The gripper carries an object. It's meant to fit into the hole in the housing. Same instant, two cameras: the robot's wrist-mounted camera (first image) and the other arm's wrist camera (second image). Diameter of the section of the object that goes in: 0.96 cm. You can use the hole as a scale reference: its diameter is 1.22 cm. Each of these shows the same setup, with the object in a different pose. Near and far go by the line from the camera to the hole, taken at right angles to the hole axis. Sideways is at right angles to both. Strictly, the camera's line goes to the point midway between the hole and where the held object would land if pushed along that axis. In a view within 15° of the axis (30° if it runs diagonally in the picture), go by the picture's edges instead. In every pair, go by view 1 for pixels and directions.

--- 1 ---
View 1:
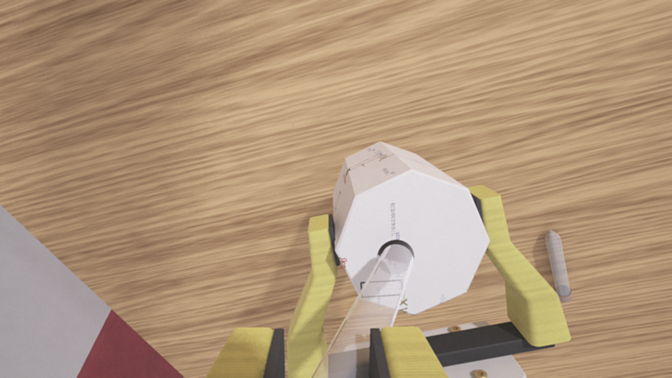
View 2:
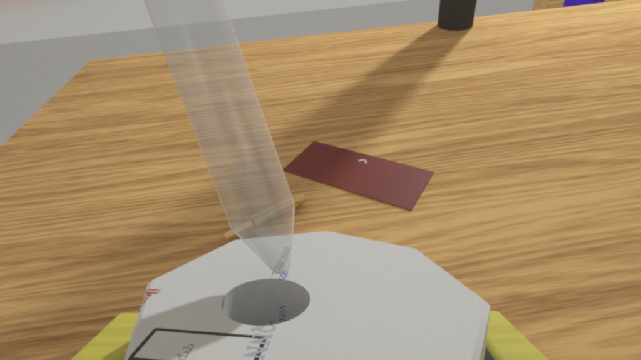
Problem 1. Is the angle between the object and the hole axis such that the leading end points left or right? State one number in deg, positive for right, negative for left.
17.0

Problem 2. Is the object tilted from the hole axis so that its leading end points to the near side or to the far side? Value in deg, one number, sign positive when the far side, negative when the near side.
9.0

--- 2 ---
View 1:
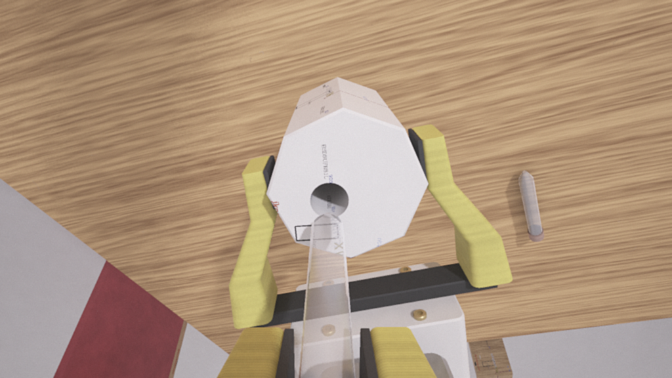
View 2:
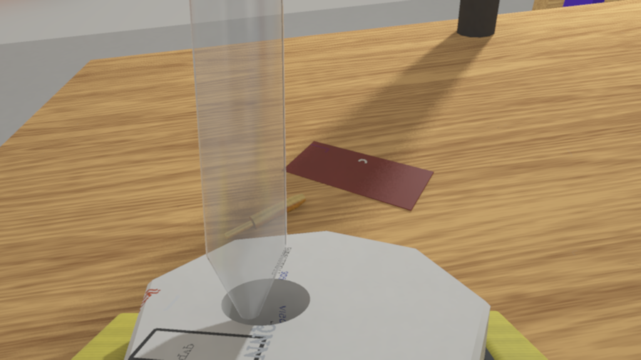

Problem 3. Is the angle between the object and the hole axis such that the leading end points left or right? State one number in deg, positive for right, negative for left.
0.0

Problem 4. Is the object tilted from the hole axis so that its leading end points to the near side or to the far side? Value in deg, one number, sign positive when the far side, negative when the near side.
0.0

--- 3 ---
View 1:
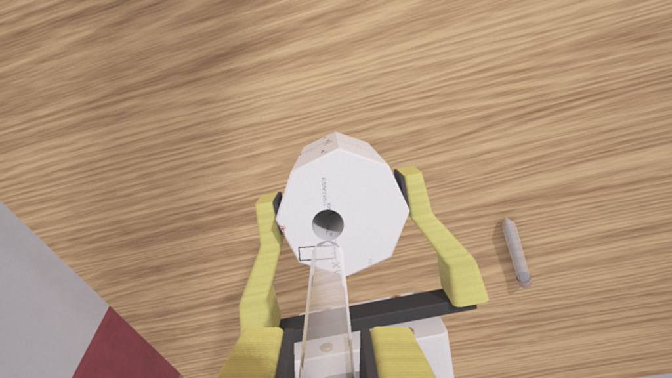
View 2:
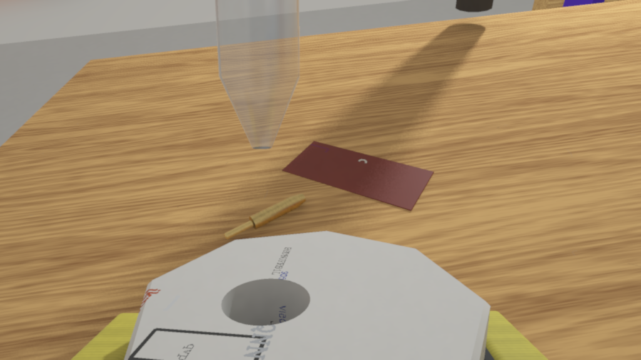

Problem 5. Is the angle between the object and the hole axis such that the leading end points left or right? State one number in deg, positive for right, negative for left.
0.0

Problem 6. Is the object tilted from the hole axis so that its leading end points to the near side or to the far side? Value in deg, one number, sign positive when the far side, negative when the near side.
0.0

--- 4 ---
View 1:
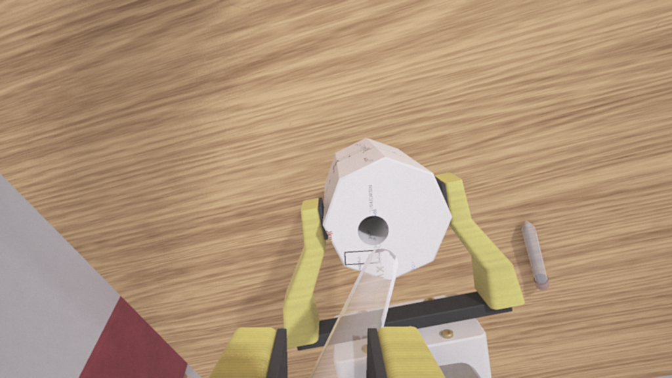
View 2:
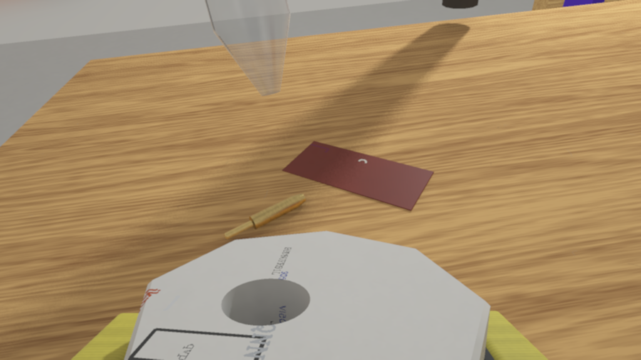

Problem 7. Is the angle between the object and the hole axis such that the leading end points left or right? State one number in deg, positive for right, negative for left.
13.4

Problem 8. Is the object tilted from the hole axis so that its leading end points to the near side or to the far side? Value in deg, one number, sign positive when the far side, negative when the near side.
7.2

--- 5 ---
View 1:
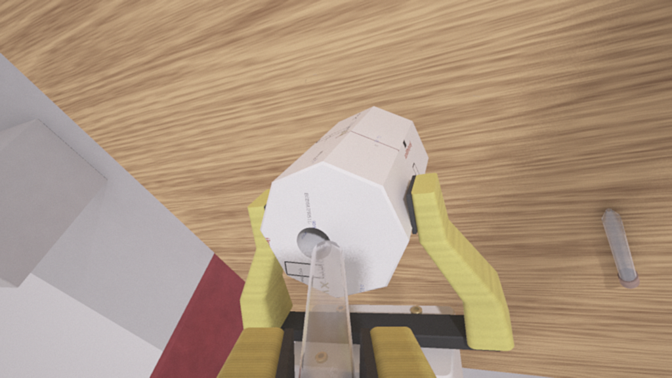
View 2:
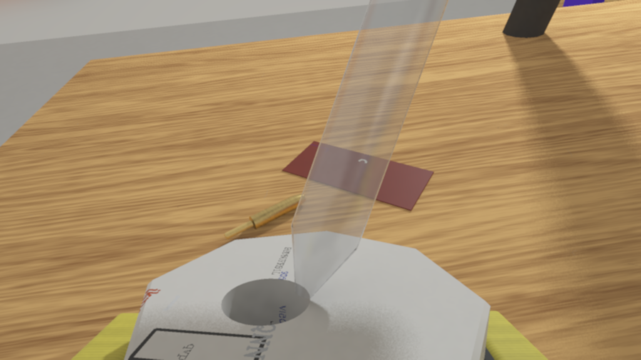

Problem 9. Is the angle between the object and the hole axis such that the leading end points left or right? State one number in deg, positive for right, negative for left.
-9.7

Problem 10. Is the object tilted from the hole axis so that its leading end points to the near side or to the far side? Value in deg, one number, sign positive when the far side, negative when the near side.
18.5
